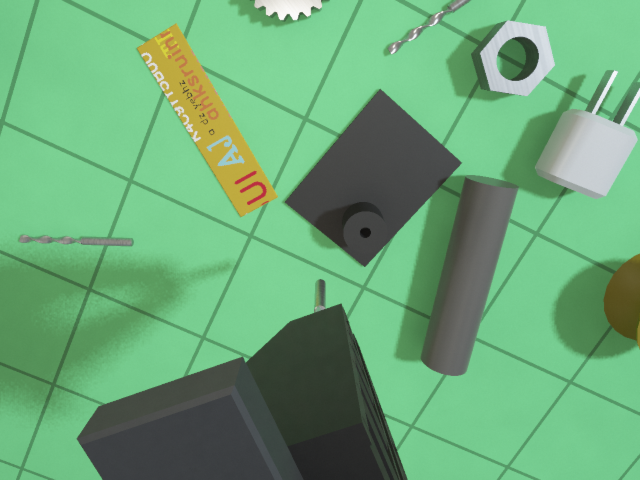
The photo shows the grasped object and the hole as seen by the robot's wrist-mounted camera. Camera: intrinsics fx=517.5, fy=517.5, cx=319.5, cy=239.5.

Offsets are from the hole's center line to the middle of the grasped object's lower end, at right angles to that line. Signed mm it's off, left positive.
19 mm
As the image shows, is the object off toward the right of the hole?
No
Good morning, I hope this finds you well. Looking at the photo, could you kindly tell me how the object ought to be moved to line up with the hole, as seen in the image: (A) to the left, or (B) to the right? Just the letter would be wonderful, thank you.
B
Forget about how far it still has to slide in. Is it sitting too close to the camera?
No
